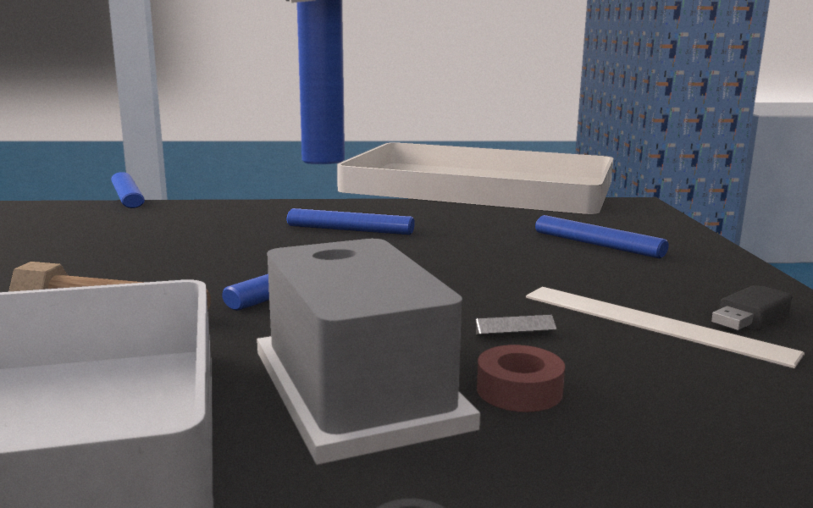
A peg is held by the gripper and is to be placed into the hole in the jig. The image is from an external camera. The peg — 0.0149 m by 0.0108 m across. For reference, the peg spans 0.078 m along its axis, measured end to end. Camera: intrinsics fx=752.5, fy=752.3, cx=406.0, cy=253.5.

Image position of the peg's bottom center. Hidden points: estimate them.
x=323, y=162

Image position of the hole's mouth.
x=334, y=254

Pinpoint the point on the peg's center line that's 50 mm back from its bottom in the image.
x=319, y=11

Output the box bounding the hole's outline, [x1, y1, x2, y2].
[312, 249, 356, 259]

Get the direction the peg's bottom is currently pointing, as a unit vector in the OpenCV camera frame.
[-0.01, 0.96, 0.30]

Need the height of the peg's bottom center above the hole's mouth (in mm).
34.4 mm

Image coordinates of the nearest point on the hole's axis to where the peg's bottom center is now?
x=332, y=160

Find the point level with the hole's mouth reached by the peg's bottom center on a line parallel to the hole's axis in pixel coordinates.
x=325, y=256

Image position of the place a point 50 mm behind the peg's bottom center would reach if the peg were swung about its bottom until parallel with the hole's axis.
x=320, y=11

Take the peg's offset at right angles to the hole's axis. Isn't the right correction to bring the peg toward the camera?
No

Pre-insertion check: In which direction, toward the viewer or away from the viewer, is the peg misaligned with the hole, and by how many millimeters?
Toward the viewer, 2.0 mm

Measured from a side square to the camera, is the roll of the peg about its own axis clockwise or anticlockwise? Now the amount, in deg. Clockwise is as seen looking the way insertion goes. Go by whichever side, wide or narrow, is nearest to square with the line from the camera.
Anticlockwise, 6°

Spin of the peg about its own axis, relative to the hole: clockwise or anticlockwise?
Clockwise

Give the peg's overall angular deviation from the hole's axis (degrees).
0°
